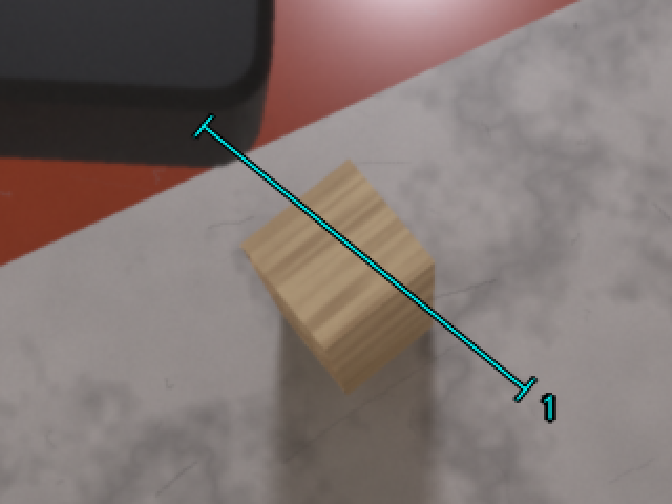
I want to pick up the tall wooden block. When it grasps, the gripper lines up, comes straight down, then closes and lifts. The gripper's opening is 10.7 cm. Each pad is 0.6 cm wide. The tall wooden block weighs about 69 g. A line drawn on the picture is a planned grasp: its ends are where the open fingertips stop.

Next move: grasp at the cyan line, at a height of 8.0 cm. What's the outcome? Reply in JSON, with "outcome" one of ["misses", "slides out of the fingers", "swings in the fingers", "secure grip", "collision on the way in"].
{"outcome": "secure grip"}
